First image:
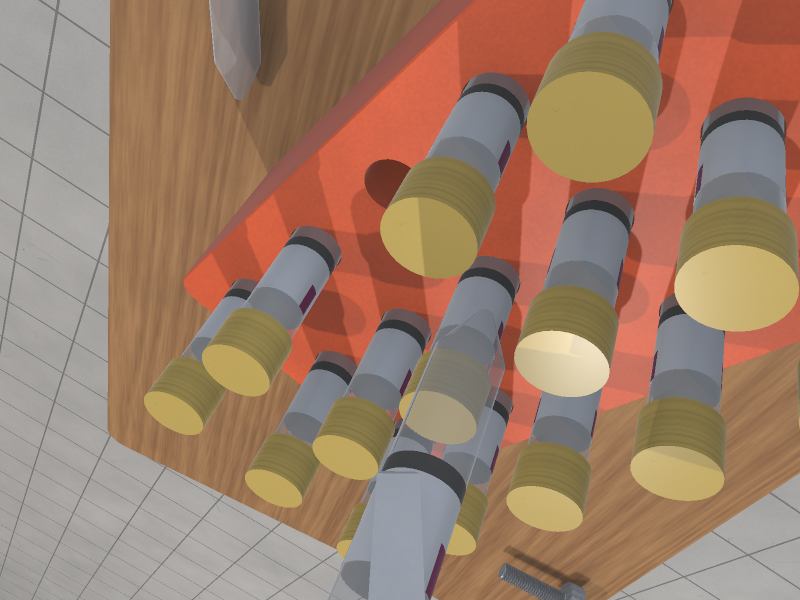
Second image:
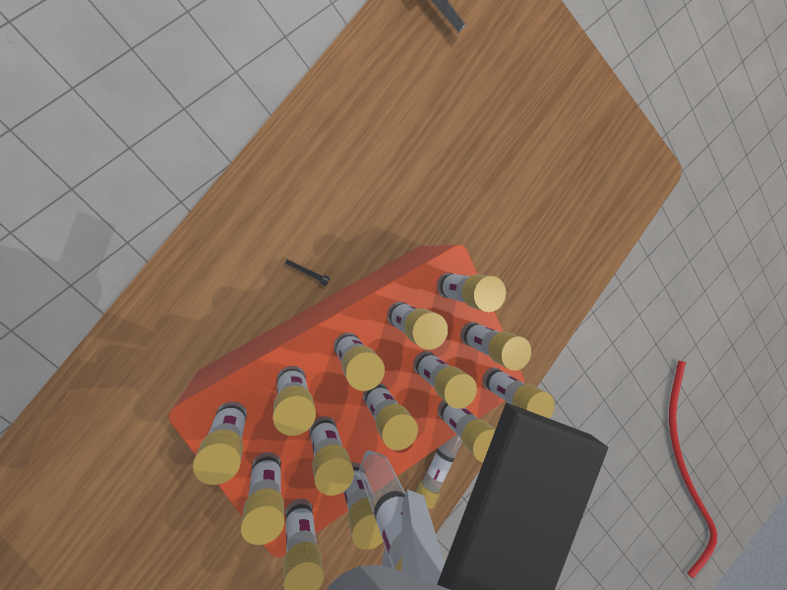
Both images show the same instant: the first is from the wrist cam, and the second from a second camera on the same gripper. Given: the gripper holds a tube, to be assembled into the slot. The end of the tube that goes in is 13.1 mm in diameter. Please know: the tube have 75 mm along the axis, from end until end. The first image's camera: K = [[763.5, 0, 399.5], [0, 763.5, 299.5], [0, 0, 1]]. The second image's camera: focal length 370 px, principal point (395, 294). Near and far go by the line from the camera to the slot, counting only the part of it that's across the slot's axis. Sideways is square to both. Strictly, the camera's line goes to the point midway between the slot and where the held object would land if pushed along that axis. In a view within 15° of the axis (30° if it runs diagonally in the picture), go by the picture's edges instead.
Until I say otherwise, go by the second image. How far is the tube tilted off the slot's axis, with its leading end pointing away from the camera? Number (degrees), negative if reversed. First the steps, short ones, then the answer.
Leading end at (368, 453)
30 mm back along its center line: (386, 496)
If it were straight, that would be at (386, 496)
The difference has a component of 0.0 px further from the camera
At about 2.33 px/mm, that's 0.0 / 2.33 = 0.0 mm
Its back end leans asin(0.0 / 30) = 0° that way
Answer: 0
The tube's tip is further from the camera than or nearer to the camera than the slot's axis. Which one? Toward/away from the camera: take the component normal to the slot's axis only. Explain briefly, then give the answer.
The second image: leading end at (368, 453), slot at (402, 440)
The first image: leading end at (485, 315), slot at (393, 186)
Let g be the gap along the axis, d the offset away from the second image's camera, and s the offset to the right in the second image
s ≈ -17.2 mm
In the second image it looks -4.1 mm out along the axis: 0.55 g + 0.83 d + 0.06 s = -4.1
In the first image it looks 11.6 mm out along the axis: 0.65 g - 0.23 d + 0.72 s = 11.6
Solving: g = 28.8 mm, d = -22.8 mm
Answer: Nearer
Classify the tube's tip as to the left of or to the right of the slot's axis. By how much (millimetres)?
Left, 17.2 mm
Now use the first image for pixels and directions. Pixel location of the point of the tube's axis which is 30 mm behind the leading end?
(438, 441)
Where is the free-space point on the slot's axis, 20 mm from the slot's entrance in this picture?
(360, 242)
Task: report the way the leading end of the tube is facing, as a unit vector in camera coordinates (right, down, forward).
[0.33, -0.66, 0.67]
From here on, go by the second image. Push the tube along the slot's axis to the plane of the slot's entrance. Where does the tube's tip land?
(355, 424)
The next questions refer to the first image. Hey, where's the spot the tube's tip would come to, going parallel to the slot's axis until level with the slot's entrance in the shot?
(519, 223)
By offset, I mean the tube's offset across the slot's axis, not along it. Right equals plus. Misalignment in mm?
27.9 mm
